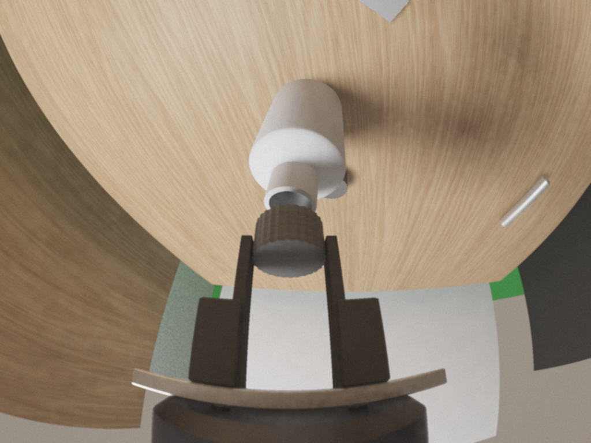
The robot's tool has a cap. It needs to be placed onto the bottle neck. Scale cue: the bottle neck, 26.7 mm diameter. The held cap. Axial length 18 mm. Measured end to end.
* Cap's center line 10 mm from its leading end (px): [289, 245]
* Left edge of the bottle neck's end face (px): [264, 201]
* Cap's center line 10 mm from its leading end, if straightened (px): [286, 246]
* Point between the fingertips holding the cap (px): [289, 244]
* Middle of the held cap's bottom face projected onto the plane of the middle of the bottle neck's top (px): [292, 205]
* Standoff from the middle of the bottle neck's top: 14 mm
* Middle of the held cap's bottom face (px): [289, 227]
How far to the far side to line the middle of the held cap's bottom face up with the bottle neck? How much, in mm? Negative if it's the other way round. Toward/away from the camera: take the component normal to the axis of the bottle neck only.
1
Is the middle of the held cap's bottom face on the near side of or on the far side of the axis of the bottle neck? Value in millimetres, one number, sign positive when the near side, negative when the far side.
1
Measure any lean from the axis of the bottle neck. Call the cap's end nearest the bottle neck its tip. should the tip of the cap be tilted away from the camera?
no
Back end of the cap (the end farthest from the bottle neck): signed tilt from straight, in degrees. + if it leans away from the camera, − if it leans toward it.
-6°
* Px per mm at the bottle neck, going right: 2.0
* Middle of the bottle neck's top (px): [290, 205]
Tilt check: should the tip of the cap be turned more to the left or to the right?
right
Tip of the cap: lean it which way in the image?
Right
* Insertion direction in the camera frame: [0.12, -0.81, 0.57]
